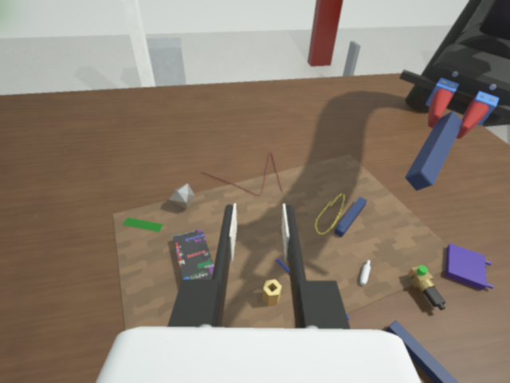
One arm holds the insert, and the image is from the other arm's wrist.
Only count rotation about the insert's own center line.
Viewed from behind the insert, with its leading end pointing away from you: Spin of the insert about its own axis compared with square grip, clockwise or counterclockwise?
counterclockwise
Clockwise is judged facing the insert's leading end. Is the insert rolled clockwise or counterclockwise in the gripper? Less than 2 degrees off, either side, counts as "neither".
clockwise
